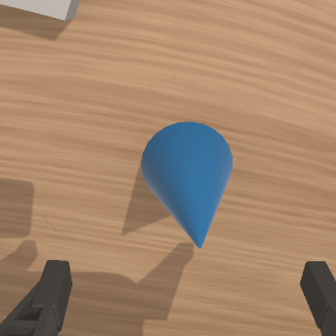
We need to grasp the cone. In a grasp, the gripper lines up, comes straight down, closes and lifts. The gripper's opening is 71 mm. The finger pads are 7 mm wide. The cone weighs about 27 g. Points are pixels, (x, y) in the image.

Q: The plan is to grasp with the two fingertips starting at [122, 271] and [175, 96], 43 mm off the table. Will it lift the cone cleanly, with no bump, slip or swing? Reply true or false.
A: false
